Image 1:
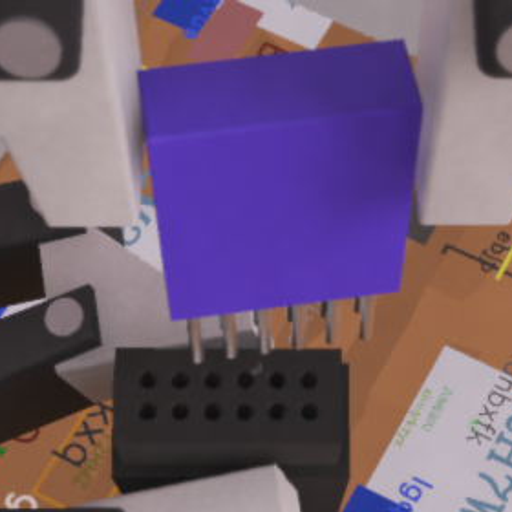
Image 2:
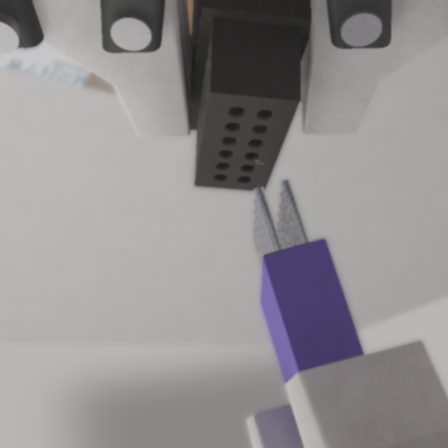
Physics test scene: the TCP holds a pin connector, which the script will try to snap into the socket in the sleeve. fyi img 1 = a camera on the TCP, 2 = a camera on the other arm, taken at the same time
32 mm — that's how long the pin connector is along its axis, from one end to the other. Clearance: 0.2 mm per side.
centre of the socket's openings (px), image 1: x=228, y=395
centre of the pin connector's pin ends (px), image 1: x=279, y=332
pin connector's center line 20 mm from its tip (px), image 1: x=278, y=196
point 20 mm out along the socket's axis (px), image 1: x=221, y=335
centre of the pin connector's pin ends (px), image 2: x=269, y=211
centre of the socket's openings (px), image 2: x=240, y=149
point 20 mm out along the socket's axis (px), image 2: x=237, y=292
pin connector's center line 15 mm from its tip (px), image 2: x=301, y=312
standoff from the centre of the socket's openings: 6.2 mm
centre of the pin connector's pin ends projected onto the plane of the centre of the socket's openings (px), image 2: x=270, y=171
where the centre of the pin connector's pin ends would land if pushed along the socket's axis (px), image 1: x=278, y=351
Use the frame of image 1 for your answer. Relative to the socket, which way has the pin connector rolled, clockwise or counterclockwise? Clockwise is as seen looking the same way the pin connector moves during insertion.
counterclockwise
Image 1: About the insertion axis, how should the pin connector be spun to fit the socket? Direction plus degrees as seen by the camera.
CW 8.9°
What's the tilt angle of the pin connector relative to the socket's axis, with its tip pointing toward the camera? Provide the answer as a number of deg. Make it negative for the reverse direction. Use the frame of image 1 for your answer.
+17.7
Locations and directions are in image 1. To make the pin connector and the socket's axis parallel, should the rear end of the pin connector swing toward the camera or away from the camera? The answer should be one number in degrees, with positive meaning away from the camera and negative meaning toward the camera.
-17.7
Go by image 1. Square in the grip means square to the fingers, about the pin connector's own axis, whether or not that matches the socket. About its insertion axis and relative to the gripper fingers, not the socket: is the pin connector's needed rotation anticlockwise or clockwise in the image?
clockwise
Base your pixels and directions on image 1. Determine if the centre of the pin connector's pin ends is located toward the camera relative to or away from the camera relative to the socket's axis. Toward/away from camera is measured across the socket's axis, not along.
away
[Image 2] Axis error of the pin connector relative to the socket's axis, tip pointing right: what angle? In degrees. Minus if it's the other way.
-17.6
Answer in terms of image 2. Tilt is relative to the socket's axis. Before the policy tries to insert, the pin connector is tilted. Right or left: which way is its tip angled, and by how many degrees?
Left, 17.6 degrees
